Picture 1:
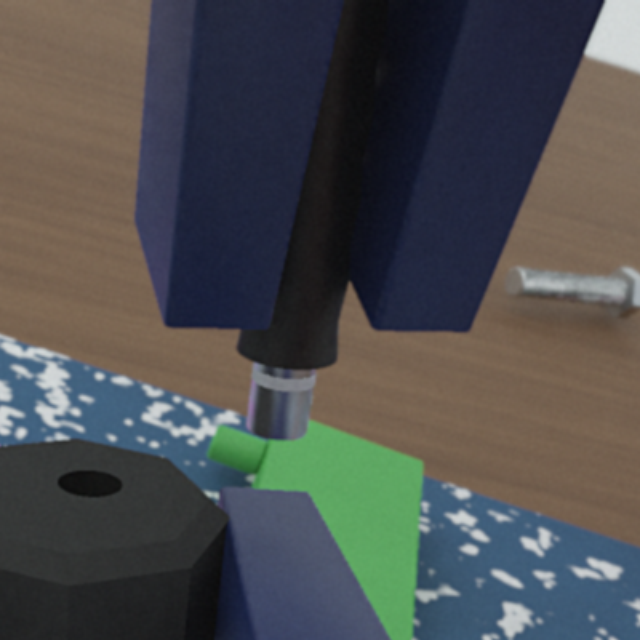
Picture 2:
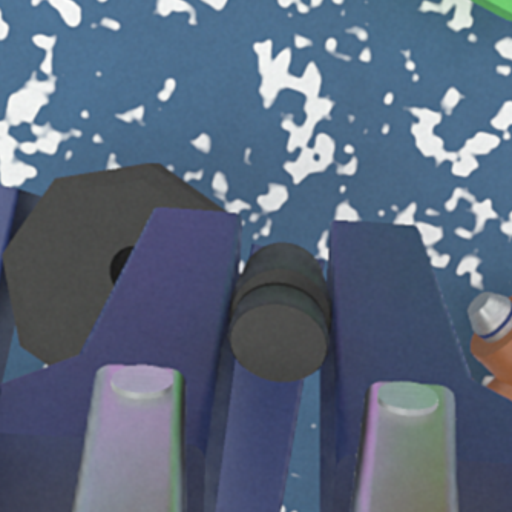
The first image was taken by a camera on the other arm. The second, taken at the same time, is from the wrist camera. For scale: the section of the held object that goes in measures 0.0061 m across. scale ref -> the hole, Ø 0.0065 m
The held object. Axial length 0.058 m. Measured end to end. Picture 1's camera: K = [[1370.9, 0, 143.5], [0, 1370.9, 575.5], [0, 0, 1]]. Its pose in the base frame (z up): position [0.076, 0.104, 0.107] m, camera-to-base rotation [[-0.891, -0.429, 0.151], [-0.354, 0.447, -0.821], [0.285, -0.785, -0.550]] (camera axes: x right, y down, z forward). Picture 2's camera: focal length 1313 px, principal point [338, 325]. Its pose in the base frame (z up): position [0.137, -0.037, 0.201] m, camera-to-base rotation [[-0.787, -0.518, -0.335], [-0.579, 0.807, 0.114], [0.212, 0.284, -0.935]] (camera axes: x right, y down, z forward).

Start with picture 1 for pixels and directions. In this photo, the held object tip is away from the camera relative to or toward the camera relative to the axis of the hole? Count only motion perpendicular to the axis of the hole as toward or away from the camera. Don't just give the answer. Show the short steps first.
Tip at [276, 429], hole at [90, 483]
Gap along the axis ≈ 5.2 mm
Pushed straight in, it lands at [270, 477]
Its miss has a component of 21.8 px away from the camera
Scale that way ≈ 4.09 px/mm
Offset = 21.8 / 4.09 = 5.3 mm
Answer: Away
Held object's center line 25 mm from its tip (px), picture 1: [309, 174]
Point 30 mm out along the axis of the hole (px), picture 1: [107, 172]
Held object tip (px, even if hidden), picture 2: [282, 278]
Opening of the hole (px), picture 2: [135, 271]
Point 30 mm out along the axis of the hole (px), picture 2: [99, 295]
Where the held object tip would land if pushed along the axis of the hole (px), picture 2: [283, 275]
